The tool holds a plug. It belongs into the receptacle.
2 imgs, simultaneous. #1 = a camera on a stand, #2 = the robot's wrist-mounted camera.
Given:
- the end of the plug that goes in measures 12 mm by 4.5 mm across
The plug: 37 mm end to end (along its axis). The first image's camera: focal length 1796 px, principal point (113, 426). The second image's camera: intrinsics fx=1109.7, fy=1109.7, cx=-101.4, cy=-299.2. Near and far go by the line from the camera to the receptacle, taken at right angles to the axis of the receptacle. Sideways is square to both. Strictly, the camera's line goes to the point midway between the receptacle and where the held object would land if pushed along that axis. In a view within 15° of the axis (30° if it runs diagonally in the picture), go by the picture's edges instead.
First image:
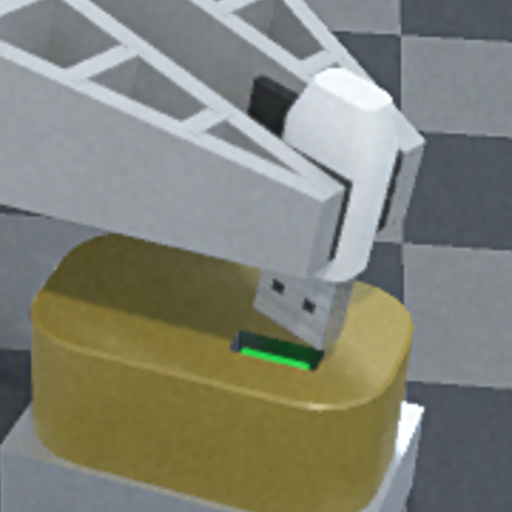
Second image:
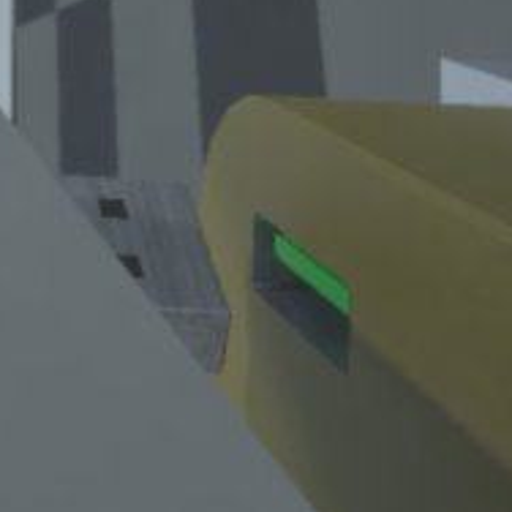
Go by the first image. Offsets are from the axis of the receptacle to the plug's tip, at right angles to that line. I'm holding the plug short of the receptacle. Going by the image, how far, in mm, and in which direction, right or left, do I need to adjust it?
2.2 mm, left
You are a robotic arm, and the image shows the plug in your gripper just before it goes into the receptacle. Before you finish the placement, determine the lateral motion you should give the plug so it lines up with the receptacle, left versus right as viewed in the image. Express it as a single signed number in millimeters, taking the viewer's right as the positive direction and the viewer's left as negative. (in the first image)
-2.2 mm
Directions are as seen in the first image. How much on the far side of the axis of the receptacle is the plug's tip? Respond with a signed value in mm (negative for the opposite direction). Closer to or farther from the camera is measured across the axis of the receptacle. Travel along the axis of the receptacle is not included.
-0.5
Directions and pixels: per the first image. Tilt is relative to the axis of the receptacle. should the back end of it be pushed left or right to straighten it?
left
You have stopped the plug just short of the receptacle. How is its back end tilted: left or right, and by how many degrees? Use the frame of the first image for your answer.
Right, 6.7°
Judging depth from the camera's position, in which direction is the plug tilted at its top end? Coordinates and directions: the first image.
Toward the camera's position
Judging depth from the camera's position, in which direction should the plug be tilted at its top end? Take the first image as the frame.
Away from the camera's position
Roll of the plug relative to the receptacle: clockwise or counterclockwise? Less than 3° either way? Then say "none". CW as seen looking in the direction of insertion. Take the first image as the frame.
Clockwise
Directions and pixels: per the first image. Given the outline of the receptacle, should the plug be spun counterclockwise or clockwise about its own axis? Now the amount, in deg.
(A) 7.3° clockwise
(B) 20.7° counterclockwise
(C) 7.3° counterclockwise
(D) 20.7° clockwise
B
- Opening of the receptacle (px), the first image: (277, 350)
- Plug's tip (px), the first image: (295, 323)
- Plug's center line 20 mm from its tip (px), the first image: (325, 202)
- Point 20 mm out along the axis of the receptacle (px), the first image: (287, 228)
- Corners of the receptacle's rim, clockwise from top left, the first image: (239, 329), (327, 350), (315, 372), (227, 350)
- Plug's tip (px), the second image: (203, 271)
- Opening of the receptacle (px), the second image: (297, 286)
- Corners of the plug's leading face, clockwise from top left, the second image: (186, 181), (233, 314), (223, 377), (178, 236)
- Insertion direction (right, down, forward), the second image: [0.99, 0.08, 0.11]
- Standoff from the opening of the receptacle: 5.2 mm
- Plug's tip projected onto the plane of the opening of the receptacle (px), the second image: (280, 273)
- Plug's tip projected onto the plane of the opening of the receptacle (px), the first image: (292, 354)
